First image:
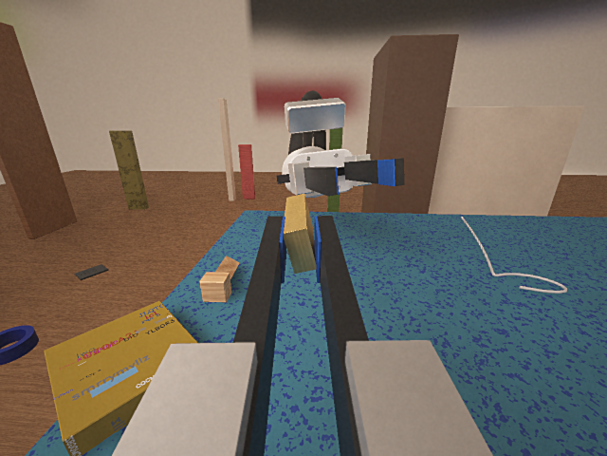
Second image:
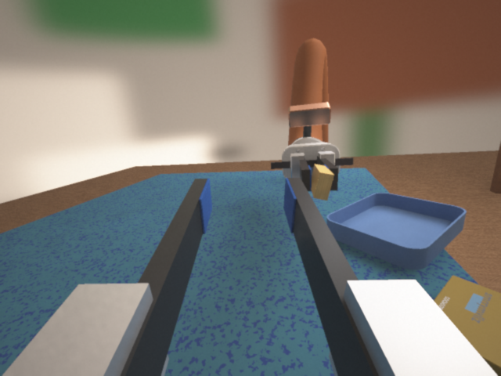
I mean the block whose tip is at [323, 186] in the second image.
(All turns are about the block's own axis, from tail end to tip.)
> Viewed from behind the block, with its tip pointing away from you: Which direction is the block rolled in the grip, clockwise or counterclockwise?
Counterclockwise
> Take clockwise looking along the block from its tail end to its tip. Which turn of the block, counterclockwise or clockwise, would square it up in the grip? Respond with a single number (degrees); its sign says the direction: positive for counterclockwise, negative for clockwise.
-13
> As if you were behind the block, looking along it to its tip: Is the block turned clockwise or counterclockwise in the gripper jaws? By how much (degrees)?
13° counterclockwise
